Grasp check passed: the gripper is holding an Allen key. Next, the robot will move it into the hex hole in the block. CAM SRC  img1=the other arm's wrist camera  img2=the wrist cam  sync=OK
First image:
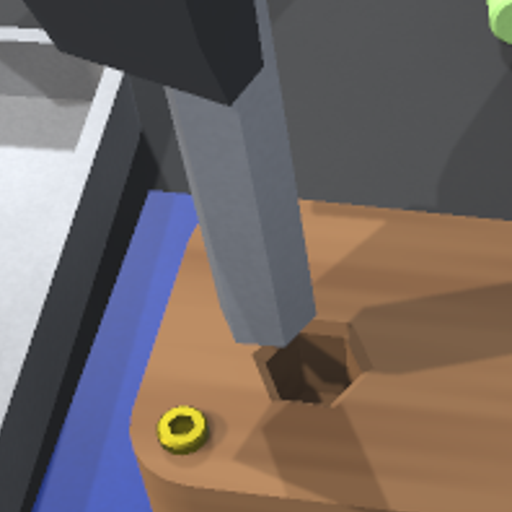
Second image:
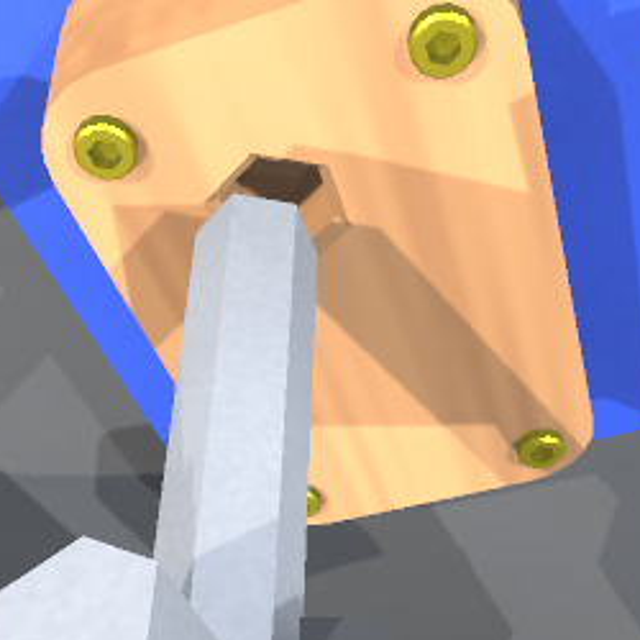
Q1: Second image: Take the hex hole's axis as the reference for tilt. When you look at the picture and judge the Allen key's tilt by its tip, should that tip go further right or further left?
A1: The tip should go further left.
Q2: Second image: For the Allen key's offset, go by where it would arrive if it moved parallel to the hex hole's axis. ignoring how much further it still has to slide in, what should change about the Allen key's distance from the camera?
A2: make it farther
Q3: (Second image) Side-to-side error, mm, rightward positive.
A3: -1.6 mm
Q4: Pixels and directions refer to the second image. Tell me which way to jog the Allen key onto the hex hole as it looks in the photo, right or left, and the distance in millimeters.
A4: Right, 1.6 millimeters
